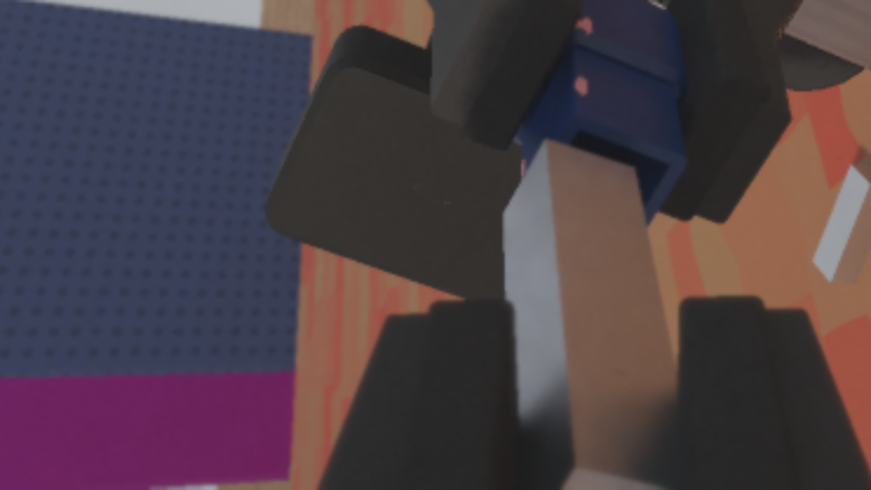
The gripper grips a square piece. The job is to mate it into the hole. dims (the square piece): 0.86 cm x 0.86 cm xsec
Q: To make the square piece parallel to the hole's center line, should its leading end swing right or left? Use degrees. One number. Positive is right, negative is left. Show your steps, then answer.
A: Leading end at x=568, y=190
20 mm back along its center line: x=592, y=395
If it were straight, that would be at x=569, y=389
The difference has a component of 22.6 px right
At about 14.61 px/mm, that's 22.6 / 14.61 = 1.5 mm
Its rear end leans asin(1.5 / 20) = 4° that way, so its leading end points left
Answer: 4
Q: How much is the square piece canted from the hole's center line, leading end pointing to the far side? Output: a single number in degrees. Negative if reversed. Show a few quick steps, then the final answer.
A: Leading end at x=568, y=190
20 mm back along its center line: x=592, y=395
If it were straight, that would be at x=569, y=389
The difference has a component of 7.7 px to the far side
At about 11.03 px/mm, that's 7.7 / 11.03 = 0.7 mm
Its rear end leans asin(0.7 / 20) = 2° that way, so its leading end points to the near side
Answer: -2
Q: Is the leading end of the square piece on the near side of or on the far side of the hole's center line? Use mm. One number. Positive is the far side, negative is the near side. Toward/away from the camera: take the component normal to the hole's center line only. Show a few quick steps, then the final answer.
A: Leading end at x=568, y=190, hole at x=602, y=185
Gap along the axis ≈ 2.0 mm
Pushed straight in, it lands at x=568, y=175
Its miss has a component of 11.8 px to the near side
Scale that way ≈ 9.25 px/mm
Offset = 11.8 / 9.25 = 1.3 mm
Answer: -1.3
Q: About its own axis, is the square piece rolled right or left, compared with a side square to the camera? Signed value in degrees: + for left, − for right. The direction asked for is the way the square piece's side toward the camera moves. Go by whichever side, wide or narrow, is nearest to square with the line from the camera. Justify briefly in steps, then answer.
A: Across its leading end, its midline runs from x=523, y=176 to x=612, y=204
Square to the camera, that would run from x=519, y=198 to x=617, y=183
So it's rolled about 31° right
Answer: -31
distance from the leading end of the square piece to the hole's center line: 3.2 mm
